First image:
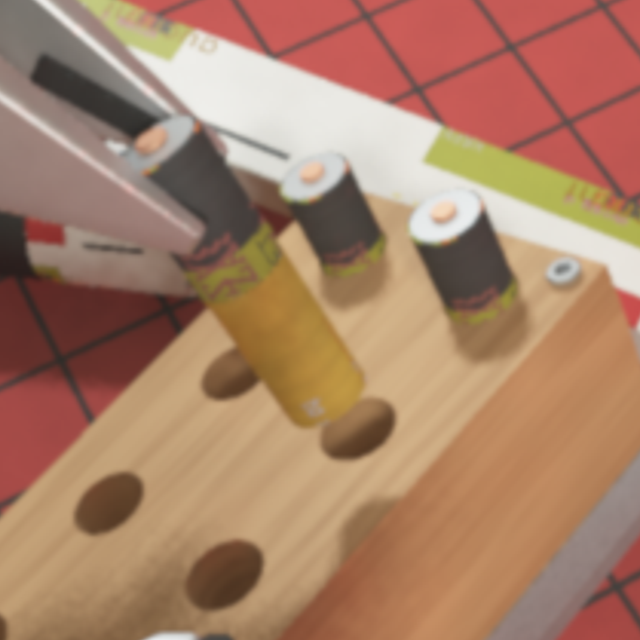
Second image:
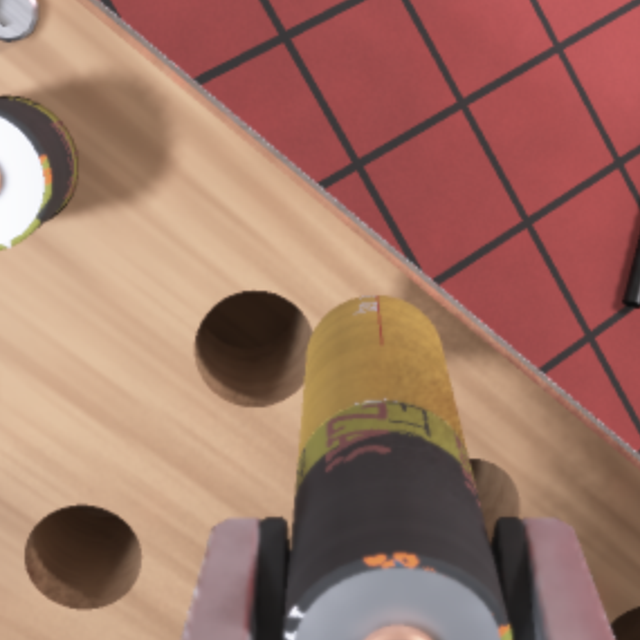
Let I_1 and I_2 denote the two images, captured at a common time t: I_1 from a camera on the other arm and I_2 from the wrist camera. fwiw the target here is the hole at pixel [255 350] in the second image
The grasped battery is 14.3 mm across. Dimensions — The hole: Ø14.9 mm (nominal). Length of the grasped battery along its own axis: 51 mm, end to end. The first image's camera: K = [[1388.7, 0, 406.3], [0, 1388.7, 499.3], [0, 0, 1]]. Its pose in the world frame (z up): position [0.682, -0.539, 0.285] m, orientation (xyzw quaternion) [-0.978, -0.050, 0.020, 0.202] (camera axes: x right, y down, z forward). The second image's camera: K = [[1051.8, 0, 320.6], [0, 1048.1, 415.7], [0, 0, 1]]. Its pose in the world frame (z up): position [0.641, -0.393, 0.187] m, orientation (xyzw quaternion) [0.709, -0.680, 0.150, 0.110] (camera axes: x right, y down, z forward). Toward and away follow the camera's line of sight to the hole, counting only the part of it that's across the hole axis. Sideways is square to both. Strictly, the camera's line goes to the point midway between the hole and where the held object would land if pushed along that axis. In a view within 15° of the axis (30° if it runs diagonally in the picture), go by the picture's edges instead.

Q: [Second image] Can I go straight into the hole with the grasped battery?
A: No. Swing the grasped battery's back end 6.5° right and 6.7° toward the top of the picture, pivoting on its tip. Move the grasped battery 12 mm left and 4 mm toward the bottom of the picture. Then push it straight in.
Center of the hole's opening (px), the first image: (357, 428)
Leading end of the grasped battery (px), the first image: (328, 398)
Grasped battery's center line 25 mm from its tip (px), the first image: (247, 280)
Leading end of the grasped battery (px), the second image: (374, 358)
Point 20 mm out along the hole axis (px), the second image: (262, 397)
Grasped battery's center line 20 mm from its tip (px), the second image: (380, 442)
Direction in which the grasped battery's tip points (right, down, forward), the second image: [0.02, -0.42, 0.91]
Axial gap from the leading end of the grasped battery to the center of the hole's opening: 20 mm
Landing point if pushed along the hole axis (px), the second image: (351, 317)
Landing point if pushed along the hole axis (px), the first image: (374, 474)
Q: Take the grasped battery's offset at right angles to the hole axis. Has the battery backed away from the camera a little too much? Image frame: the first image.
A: No
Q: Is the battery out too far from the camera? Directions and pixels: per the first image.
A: No
